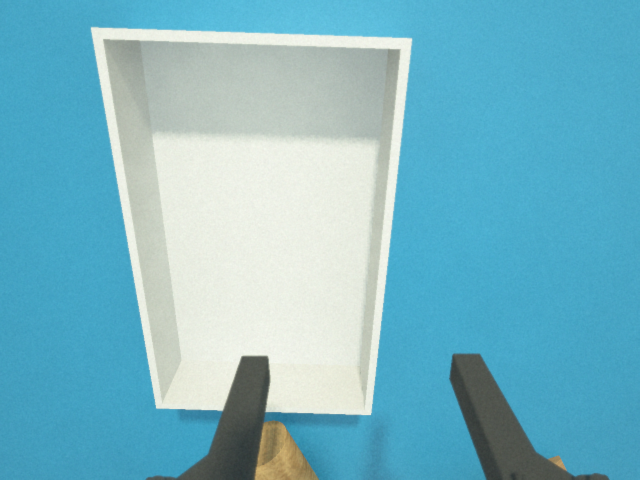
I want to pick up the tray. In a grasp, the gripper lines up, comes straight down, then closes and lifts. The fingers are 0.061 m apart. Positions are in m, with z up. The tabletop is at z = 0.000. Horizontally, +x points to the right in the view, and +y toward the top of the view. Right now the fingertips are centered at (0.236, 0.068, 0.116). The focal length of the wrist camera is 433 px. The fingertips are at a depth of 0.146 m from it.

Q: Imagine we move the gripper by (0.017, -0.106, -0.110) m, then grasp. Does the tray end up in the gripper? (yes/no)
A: no
